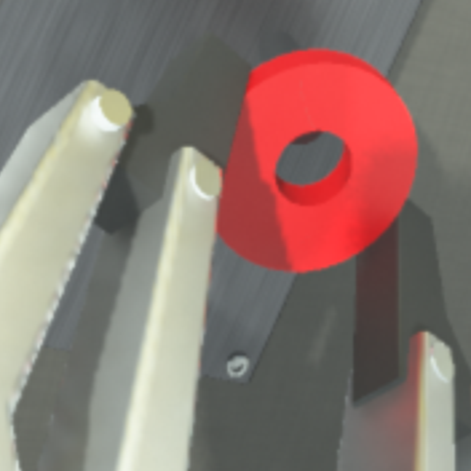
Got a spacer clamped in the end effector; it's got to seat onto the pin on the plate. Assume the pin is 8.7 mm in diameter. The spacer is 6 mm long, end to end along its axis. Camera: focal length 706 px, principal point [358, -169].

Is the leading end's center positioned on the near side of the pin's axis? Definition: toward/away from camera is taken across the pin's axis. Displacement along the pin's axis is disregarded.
No

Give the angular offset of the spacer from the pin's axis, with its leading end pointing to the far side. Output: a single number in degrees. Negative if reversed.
1
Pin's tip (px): [303, 121]
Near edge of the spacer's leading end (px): [274, 57]
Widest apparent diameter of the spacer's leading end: 215 px
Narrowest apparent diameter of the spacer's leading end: 186 px
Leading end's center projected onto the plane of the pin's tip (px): [302, 135]
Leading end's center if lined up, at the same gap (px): [307, 134]
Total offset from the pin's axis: 3 mm
